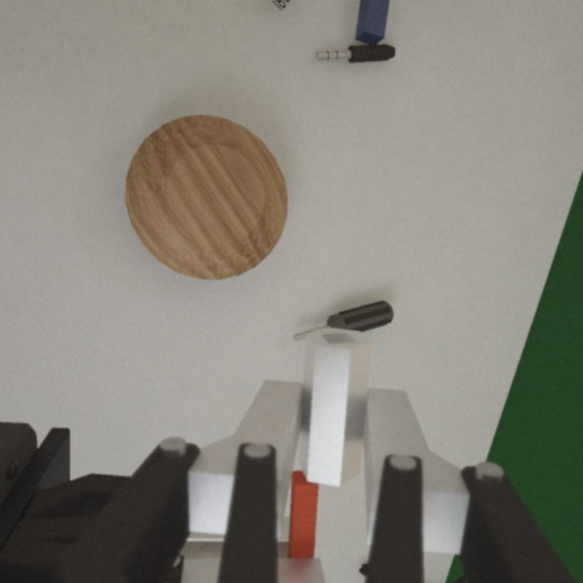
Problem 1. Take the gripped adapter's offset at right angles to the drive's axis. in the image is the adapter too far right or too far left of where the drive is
too far right
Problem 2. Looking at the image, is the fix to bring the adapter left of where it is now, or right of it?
The fix is to bring it left.
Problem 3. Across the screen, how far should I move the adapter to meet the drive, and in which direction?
5.9 mm to the left
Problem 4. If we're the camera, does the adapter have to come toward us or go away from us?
away from us
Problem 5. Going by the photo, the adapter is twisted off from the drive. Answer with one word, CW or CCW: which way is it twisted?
CCW
